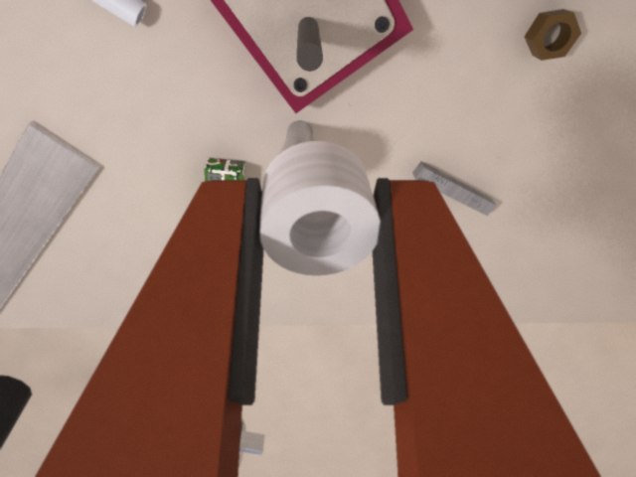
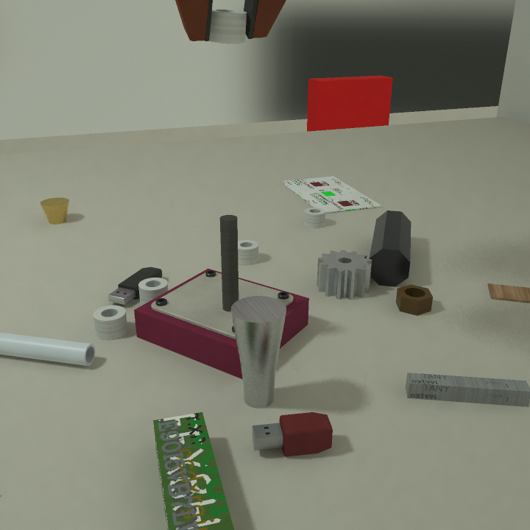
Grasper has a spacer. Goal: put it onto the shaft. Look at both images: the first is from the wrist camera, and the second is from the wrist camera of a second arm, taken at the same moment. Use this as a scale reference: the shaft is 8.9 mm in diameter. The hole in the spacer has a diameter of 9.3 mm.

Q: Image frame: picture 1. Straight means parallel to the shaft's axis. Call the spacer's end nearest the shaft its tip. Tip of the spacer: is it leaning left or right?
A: Left.
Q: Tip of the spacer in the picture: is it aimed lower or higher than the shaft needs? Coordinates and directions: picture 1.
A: higher
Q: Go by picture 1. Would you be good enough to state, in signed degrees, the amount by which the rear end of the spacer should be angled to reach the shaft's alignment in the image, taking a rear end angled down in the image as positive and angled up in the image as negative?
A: -6°
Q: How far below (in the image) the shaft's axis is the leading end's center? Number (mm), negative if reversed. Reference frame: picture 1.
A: 1
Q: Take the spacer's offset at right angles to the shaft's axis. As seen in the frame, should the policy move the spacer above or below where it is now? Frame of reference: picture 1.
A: Above
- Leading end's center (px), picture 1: (315, 187)
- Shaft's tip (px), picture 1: (309, 57)
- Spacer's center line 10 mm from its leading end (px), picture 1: (319, 225)
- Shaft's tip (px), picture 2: (228, 217)
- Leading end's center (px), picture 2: (225, 40)
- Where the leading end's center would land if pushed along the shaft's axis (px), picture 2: (229, 218)
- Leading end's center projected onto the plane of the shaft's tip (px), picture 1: (309, 61)
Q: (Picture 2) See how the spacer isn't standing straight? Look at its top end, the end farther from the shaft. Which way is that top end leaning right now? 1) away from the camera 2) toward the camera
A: 2
